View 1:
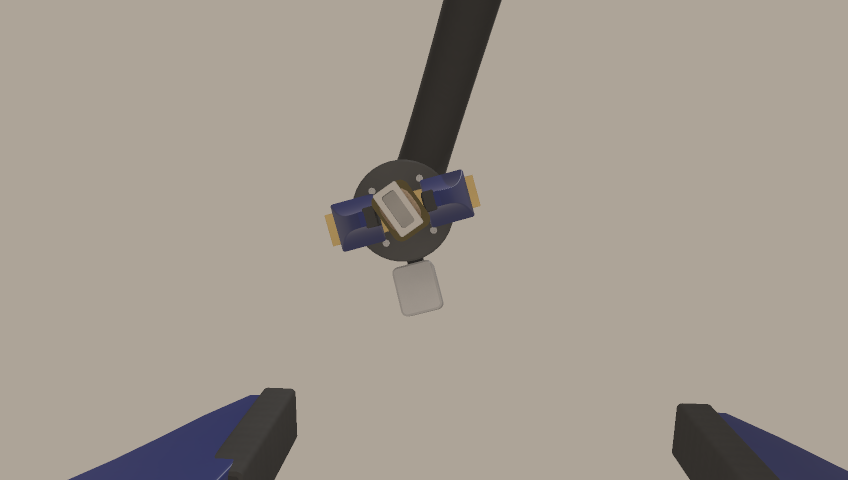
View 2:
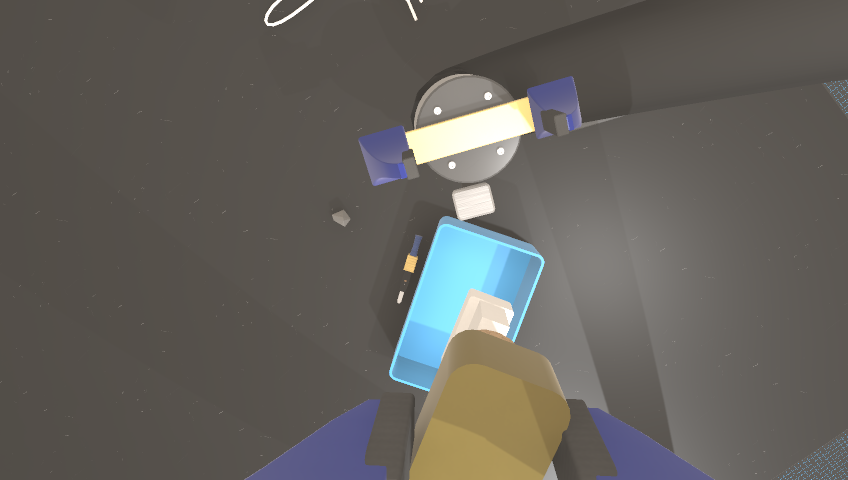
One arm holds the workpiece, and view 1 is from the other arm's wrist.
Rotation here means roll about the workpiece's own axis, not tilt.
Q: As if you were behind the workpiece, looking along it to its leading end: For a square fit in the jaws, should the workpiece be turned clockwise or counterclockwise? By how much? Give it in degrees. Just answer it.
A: Counterclockwise, 20°

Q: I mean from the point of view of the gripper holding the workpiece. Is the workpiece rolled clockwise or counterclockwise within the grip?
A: Clockwise

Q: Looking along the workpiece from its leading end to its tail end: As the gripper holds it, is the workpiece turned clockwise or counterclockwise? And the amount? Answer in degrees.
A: Counterclockwise, 20°

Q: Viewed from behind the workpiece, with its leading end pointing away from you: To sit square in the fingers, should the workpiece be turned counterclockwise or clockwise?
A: Counterclockwise
